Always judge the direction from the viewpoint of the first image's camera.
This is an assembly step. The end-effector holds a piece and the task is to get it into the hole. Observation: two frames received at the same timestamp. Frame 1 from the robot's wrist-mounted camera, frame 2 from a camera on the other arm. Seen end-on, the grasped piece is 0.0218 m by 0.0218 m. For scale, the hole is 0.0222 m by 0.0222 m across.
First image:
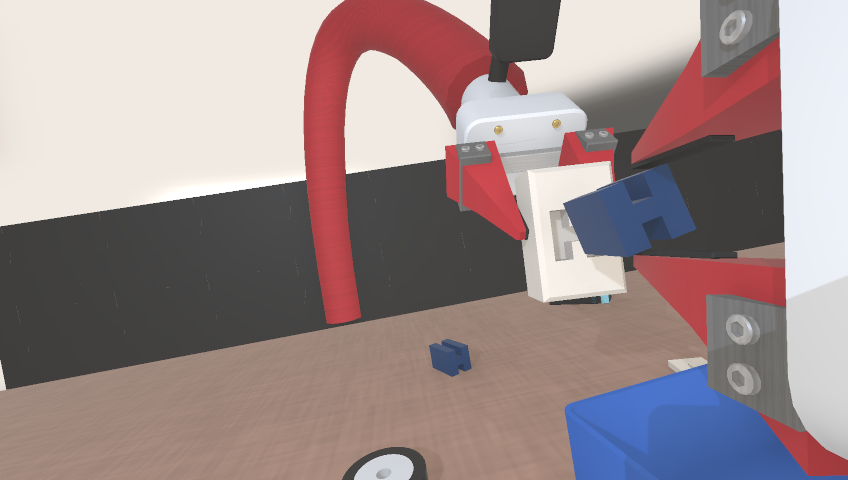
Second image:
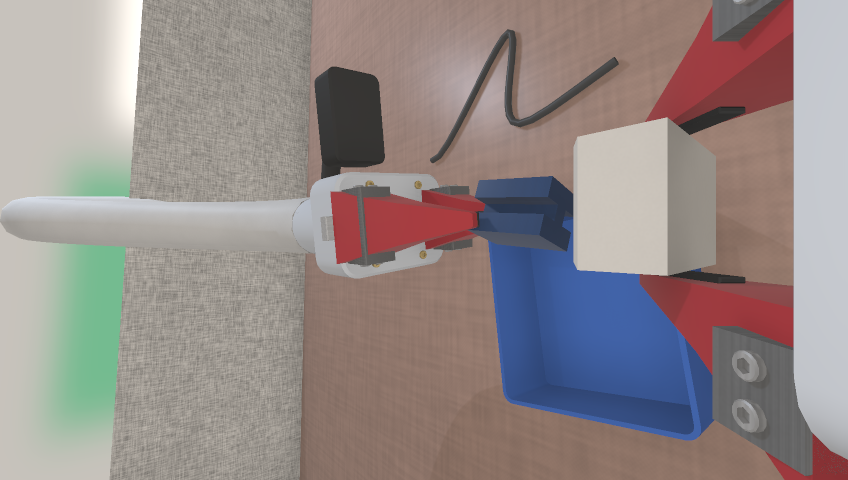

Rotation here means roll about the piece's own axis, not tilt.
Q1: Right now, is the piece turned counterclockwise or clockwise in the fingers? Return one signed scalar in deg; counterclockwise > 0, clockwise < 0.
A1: 22
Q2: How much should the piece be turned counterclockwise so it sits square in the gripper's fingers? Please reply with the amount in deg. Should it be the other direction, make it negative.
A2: -22
